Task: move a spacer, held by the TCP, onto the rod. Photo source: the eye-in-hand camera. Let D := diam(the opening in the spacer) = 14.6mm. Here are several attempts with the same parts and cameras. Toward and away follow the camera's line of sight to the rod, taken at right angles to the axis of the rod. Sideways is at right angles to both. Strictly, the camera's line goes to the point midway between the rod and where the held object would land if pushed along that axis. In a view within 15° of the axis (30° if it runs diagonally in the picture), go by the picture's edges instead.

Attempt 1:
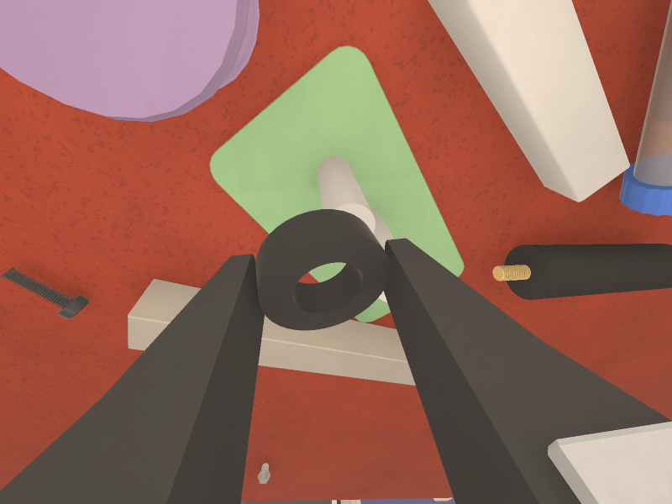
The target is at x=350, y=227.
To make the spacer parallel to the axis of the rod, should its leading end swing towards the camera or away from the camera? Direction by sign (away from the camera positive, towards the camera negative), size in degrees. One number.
7.7
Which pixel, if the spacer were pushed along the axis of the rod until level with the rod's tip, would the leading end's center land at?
x=315, y=230
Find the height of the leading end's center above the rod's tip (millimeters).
13.5 mm

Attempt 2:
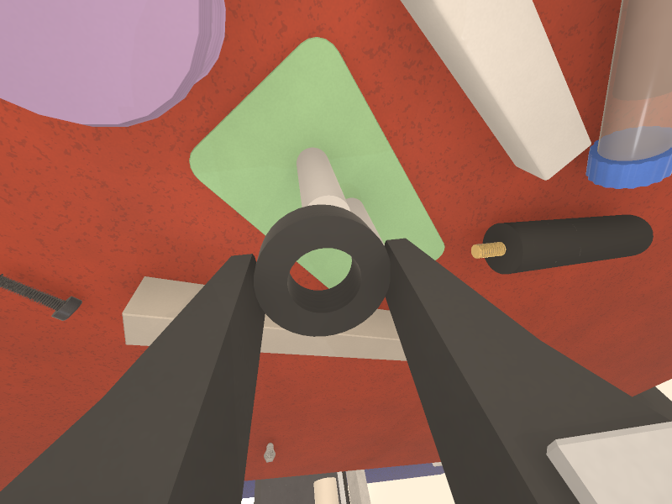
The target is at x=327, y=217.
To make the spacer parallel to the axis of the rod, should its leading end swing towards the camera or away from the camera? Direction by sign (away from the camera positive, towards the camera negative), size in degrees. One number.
-14.2
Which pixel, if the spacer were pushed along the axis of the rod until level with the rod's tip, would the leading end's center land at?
x=312, y=219
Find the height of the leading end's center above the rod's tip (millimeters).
19.3 mm

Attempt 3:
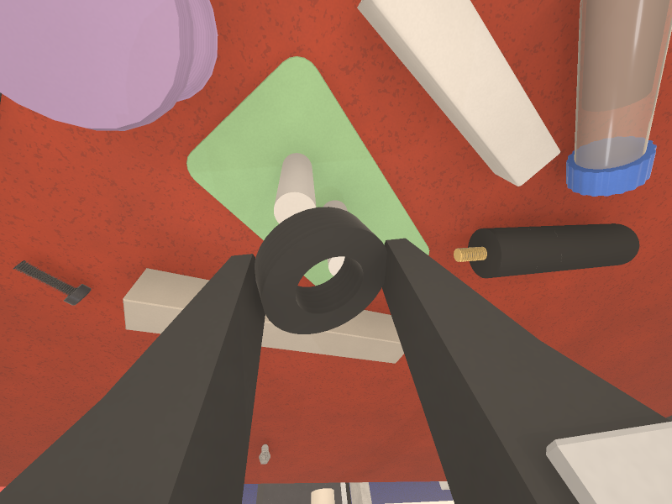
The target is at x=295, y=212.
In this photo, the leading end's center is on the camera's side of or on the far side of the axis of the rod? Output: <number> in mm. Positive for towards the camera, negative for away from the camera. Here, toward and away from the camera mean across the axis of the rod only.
2.8
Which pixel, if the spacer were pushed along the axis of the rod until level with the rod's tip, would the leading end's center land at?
x=311, y=204
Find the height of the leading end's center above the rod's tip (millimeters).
29.7 mm

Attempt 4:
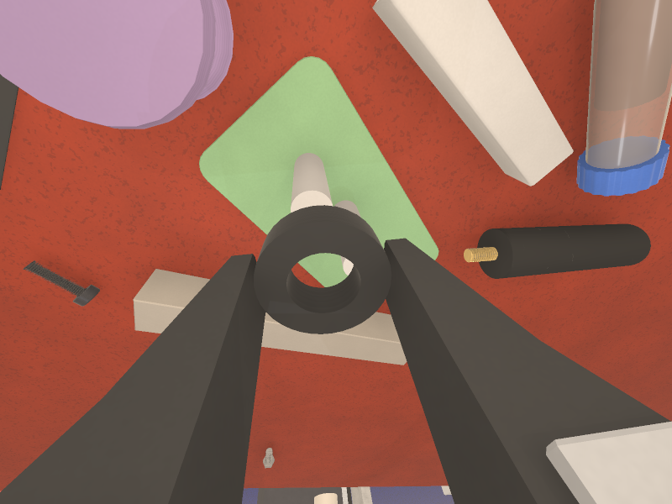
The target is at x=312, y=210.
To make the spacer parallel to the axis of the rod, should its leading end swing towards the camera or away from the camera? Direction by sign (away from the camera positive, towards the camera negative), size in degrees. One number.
-5.9
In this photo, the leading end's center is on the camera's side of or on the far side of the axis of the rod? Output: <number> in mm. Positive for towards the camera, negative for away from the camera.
1.3
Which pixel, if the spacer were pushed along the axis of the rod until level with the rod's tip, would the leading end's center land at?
x=316, y=206
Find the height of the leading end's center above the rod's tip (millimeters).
29.0 mm

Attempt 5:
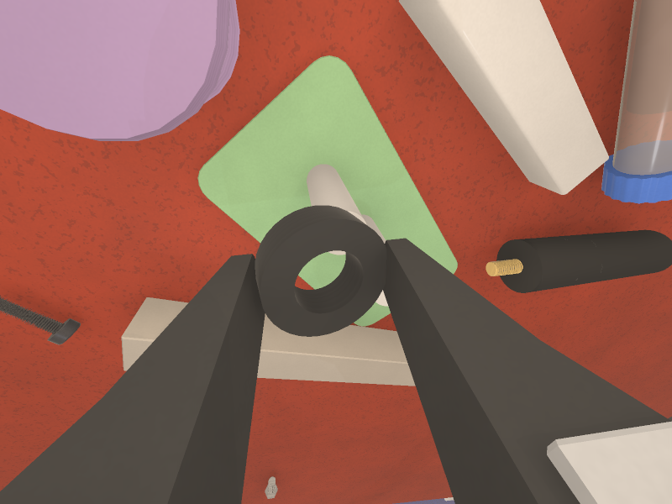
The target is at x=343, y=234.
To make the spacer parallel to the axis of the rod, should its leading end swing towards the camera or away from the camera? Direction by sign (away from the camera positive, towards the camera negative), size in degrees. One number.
-2.6
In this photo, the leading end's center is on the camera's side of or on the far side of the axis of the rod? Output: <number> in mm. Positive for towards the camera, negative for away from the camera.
2.1
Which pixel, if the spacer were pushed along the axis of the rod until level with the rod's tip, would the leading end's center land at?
x=311, y=235
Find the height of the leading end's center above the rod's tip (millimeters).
12.4 mm

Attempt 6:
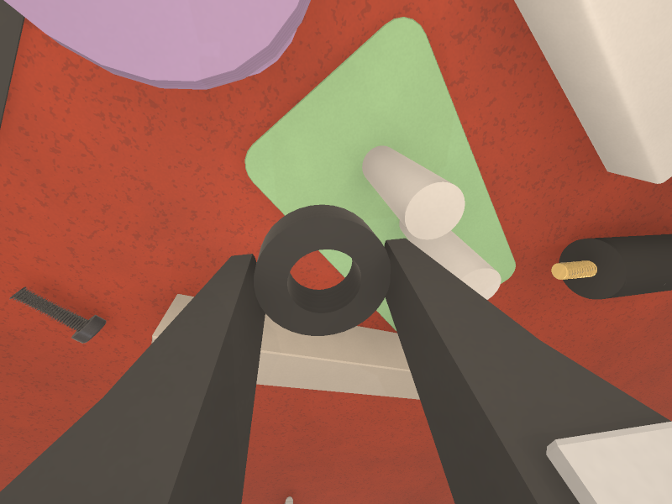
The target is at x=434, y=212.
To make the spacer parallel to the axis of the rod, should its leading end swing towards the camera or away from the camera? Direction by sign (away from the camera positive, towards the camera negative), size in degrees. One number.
-4.8
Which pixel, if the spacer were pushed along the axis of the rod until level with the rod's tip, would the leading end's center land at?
x=320, y=258
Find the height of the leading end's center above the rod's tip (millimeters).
1.7 mm

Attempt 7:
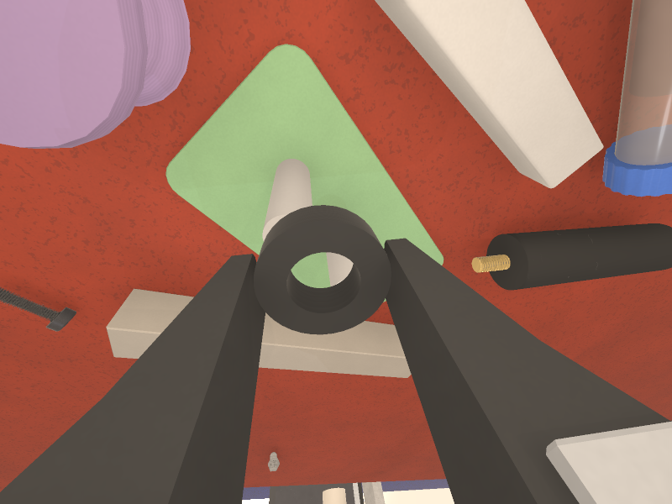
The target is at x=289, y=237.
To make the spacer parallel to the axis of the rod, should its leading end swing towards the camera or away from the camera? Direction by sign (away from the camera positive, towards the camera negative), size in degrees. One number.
-8.7
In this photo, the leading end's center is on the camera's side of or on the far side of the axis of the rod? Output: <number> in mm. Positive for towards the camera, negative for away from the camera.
1.6
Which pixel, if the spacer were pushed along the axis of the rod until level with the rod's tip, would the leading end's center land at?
x=318, y=231
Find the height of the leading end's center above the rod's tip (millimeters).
12.7 mm

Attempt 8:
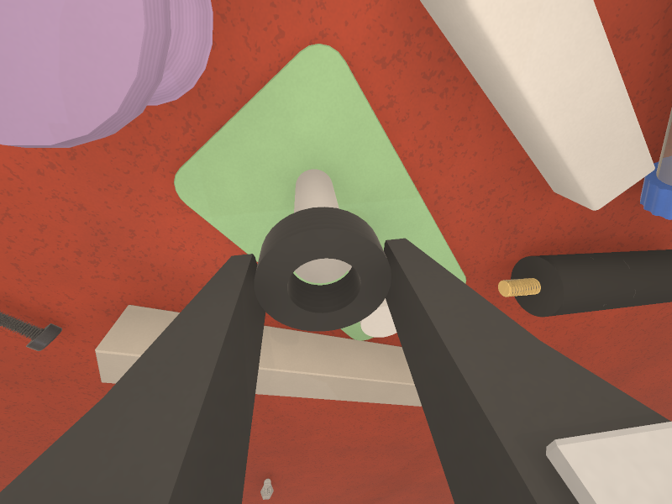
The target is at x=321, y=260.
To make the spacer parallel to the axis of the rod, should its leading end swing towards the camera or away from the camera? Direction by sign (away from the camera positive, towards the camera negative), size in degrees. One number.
0.0
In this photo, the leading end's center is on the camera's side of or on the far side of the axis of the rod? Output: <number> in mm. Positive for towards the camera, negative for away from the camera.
0.0
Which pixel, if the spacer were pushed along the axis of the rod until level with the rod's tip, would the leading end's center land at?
x=321, y=260
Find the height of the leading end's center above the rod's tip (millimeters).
0.2 mm
